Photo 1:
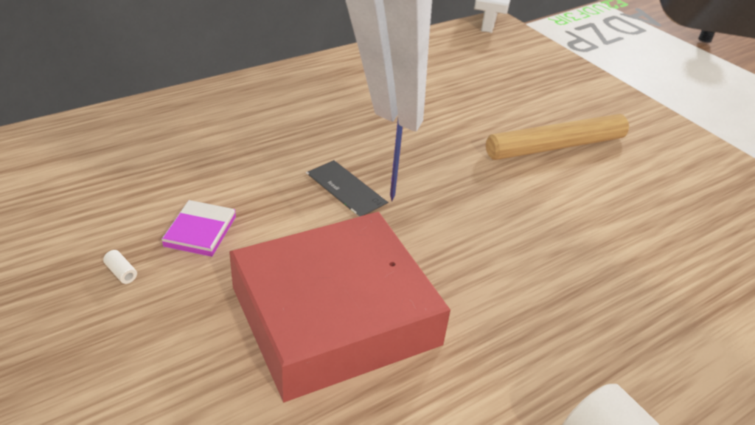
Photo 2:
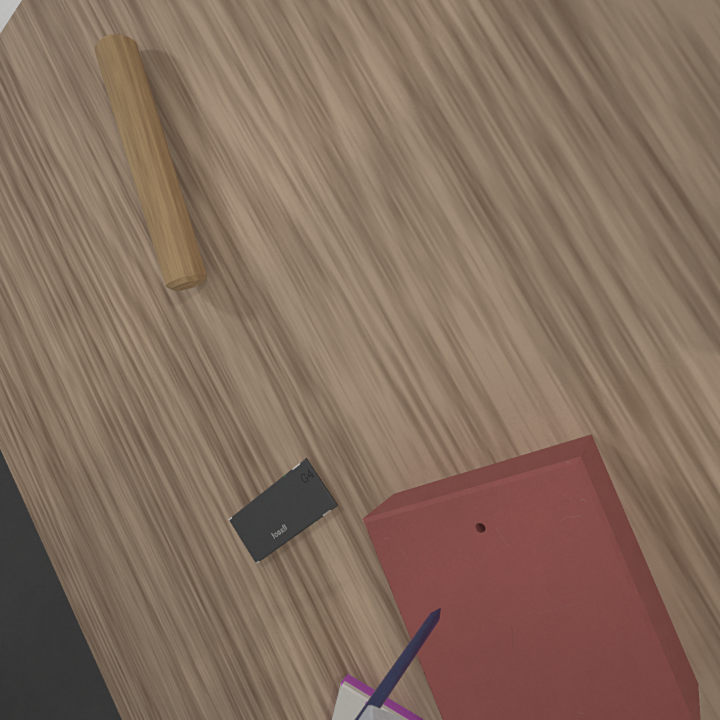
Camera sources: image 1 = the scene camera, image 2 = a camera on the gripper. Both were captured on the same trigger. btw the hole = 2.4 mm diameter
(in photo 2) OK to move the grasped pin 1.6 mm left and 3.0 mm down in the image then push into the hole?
Not yet. That move goes the wrong way. Shift the grasped pin 1.6 mm left and 3.0 mm up in the image. Then push it straight in.
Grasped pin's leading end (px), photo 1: (391, 201)
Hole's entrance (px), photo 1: (392, 264)
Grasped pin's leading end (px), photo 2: (440, 608)
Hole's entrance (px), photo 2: (480, 528)
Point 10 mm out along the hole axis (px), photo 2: (467, 545)
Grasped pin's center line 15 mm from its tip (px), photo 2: (409, 652)
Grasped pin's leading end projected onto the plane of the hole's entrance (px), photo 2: (486, 541)
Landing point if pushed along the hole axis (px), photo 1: (384, 266)
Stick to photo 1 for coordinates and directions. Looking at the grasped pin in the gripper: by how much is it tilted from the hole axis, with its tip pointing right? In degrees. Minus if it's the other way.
0
